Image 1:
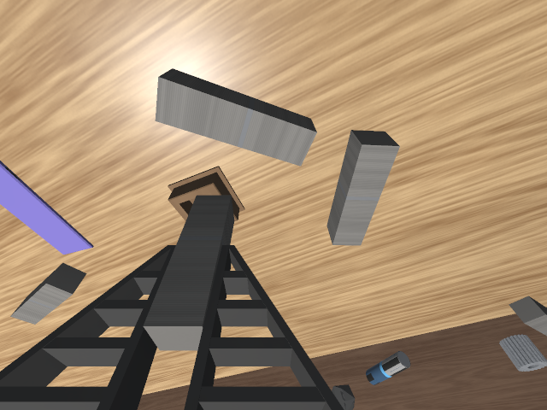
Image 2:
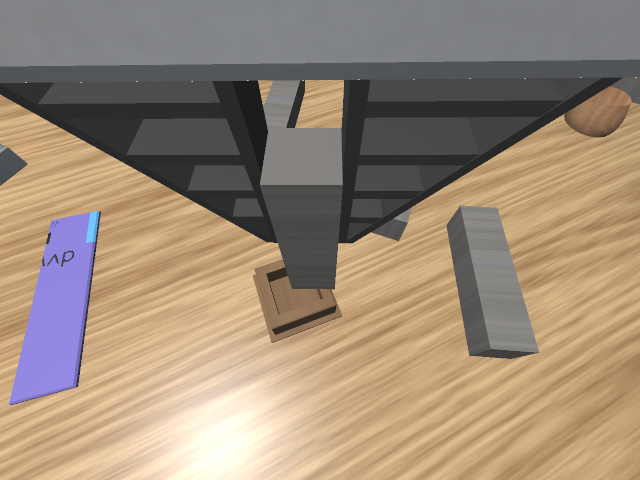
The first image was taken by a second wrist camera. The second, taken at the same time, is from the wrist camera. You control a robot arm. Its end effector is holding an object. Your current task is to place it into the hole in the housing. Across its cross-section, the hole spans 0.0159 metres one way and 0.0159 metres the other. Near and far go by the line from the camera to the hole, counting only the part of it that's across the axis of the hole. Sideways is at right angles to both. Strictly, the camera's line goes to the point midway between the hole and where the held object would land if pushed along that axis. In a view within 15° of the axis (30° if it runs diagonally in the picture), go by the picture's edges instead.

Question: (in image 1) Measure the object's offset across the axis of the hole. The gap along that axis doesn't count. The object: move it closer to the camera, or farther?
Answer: Farther
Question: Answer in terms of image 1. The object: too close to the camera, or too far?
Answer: Too close
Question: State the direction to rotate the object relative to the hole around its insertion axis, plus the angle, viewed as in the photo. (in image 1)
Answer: counterclockwise, 22°
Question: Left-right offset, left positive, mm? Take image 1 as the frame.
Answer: -4.8 mm
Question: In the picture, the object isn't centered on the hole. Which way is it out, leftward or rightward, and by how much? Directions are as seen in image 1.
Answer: Rightward, 4.8 mm
